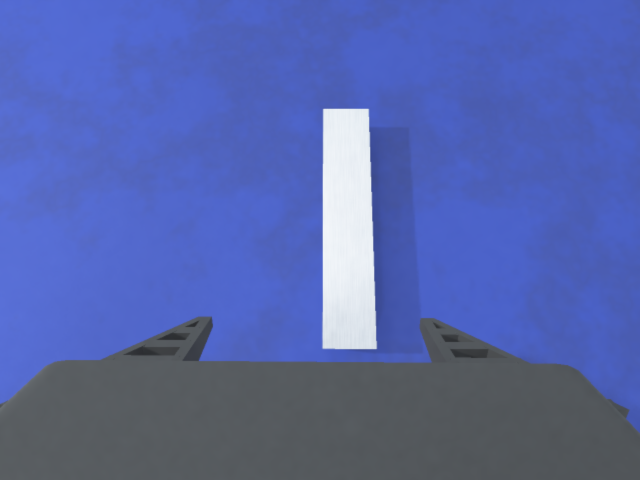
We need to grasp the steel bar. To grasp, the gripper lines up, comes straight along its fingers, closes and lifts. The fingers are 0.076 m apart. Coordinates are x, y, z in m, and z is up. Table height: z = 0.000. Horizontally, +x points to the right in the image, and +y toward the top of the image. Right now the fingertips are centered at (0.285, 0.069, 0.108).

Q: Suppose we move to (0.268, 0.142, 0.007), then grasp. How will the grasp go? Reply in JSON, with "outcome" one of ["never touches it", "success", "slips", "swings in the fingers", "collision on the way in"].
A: {"outcome": "collision on the way in"}

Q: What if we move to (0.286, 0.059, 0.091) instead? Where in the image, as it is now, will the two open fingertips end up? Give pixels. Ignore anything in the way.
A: (227, 347) and (413, 349)
